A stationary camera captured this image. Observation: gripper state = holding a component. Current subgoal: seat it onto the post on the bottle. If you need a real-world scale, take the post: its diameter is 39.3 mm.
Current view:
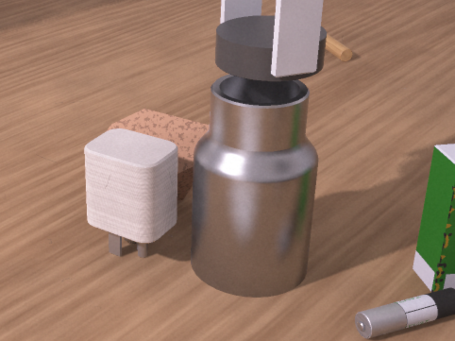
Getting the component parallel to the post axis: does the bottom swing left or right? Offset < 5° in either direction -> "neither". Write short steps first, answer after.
Bottom at [268, 62]
10 mm back along its center line: [270, 39]
If it were straight, that would be at [270, 39]
The difference has a component of 0.0 px left
At about 2.5 px/mm, that's 0.0 / 2.5 = 0.0 mm
Its top leans asin(0.0 / 10) = 0° that way
=> neither
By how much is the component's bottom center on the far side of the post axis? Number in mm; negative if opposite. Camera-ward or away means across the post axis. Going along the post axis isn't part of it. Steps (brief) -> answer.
Bottom at [268, 62], post at [259, 87]
Gap along the axis ≈ 6.5 mm
Pushed straight on, it lands at [267, 77]
Its miss has a component of 10.7 px farther from the camera
Scale that way ≈ 0.88 px/mm
Offset = 10.7 / 0.88 = 12.2 mm
=> 12.2
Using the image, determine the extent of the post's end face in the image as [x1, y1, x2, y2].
[212, 71, 307, 105]
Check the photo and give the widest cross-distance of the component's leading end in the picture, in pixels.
108
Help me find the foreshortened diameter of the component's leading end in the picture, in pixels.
36
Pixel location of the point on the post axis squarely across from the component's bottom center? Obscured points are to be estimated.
[260, 72]
